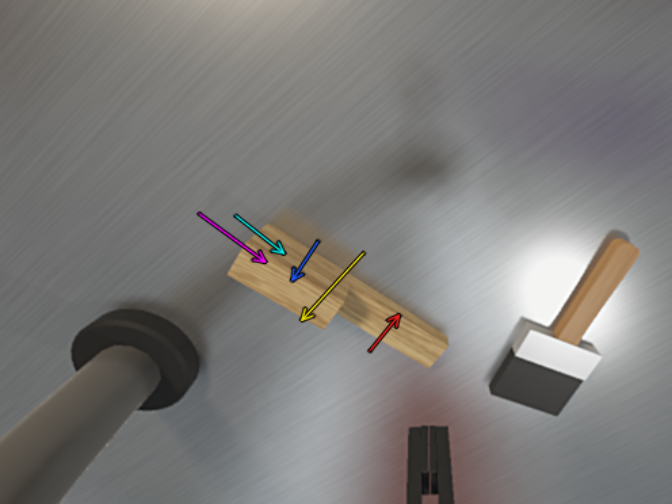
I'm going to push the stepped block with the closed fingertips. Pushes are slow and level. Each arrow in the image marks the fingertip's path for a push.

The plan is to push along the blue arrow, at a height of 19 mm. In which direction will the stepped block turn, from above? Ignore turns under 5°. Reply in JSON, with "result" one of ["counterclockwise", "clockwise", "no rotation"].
{"result": "counterclockwise"}

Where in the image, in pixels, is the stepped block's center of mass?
[327, 291]

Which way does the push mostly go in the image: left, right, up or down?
down
